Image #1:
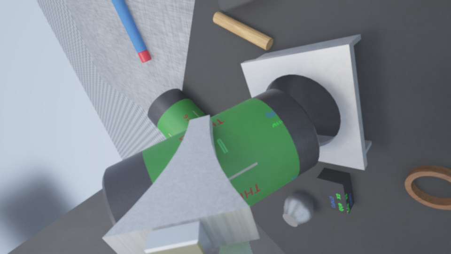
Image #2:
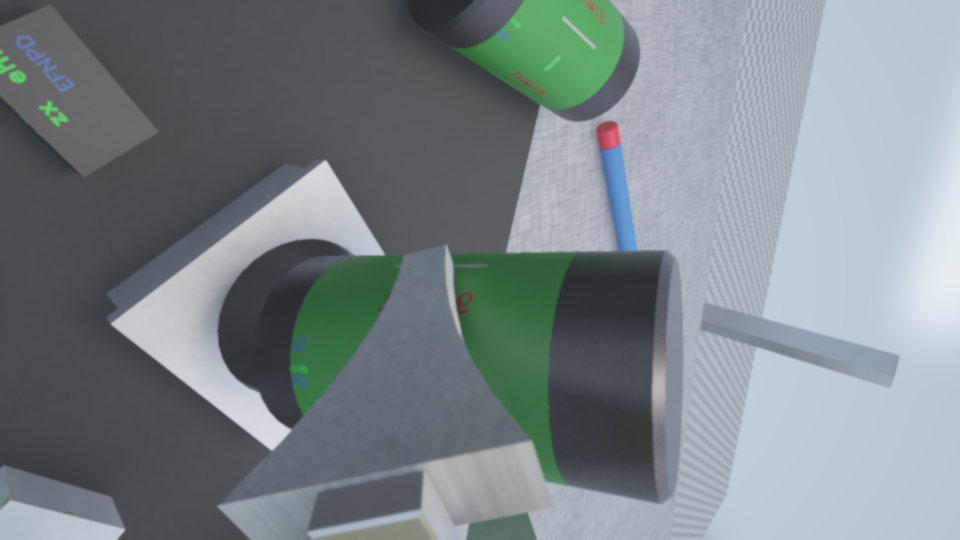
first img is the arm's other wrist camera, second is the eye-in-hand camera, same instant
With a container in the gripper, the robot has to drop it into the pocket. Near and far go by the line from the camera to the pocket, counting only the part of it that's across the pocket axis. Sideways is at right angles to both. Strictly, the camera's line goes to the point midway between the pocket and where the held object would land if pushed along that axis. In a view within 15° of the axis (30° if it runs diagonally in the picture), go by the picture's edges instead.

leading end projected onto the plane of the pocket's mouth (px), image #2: [296, 324]
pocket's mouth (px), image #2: [305, 318]
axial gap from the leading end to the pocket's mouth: 19.6 mm

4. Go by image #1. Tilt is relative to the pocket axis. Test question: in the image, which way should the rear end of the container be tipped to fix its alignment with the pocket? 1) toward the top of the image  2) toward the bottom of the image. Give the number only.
2
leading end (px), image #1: [288, 128]

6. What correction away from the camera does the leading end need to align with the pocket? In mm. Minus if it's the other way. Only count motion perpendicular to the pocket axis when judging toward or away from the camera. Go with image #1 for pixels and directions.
2.5

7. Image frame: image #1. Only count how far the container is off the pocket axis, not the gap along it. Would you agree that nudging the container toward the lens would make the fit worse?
Yes
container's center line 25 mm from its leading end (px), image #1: [258, 144]
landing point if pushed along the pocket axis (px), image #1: [302, 114]
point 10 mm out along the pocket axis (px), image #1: [290, 120]
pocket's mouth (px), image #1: [297, 113]
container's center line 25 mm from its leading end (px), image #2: [382, 347]
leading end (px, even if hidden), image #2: [323, 342]

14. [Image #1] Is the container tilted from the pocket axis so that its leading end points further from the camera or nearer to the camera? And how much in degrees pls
nearer, 15°

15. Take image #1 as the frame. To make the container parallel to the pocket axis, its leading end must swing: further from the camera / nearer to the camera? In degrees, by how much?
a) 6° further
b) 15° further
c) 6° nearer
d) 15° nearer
b
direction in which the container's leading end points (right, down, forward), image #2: [-0.90, 0.00, 0.44]
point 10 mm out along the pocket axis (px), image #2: [318, 327]

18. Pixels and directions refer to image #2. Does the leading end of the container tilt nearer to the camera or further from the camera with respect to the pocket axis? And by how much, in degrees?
nearer, 6°

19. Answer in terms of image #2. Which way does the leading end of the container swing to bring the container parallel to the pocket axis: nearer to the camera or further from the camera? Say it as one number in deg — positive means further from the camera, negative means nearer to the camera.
6
